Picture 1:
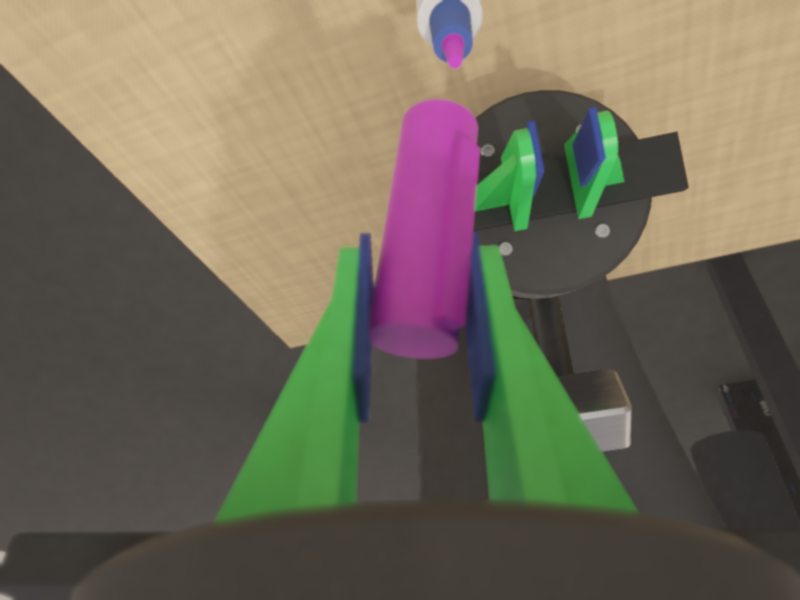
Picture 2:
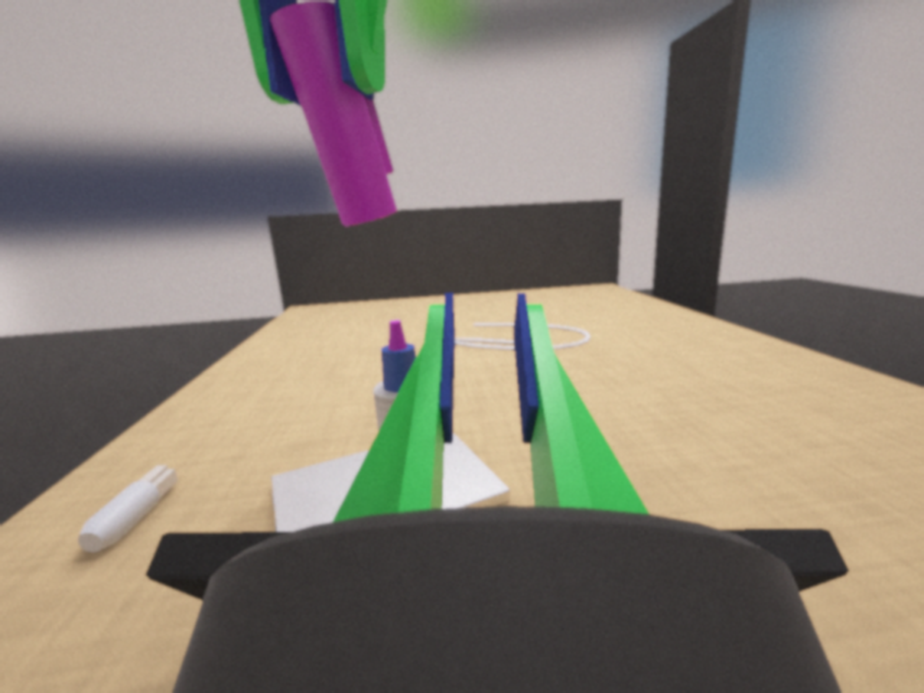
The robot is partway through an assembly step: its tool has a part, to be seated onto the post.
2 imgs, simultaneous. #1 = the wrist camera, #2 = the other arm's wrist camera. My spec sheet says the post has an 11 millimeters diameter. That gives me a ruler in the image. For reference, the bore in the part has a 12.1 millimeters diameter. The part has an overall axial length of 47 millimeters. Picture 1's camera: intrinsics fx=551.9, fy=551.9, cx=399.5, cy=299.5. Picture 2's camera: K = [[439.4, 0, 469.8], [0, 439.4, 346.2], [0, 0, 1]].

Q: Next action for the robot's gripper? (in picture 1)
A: Tilt the part's rear end 9.8° right and 9.7° to the near side, pivoting on its leading end. Shift the part 4.9 mm right and 3.8 mm to the far side. Then push it straight on.

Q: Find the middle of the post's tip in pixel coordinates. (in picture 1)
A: (455, 62)

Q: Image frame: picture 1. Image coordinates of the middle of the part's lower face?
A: (439, 126)

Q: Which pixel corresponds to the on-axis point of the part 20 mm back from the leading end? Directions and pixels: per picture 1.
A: (429, 208)

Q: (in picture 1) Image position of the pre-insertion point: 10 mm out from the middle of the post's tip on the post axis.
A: (458, 86)

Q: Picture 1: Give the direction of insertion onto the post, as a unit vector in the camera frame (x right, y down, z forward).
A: [-0.01, -0.81, 0.59]

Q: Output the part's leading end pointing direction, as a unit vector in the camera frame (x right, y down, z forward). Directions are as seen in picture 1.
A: [0.13, -0.90, 0.42]

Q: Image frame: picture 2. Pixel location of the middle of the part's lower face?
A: (370, 217)

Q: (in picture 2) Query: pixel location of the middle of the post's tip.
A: (395, 321)

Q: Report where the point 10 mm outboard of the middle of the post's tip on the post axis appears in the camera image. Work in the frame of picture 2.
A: (391, 286)

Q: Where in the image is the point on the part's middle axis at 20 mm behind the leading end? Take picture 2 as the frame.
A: (345, 139)

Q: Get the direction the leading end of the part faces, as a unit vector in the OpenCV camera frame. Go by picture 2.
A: [0.23, 0.87, 0.43]

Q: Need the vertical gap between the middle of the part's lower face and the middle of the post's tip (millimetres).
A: 28.8

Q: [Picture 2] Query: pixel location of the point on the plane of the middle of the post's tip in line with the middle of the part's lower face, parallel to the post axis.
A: (381, 318)

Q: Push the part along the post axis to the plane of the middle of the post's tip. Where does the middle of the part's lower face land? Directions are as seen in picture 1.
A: (432, 50)
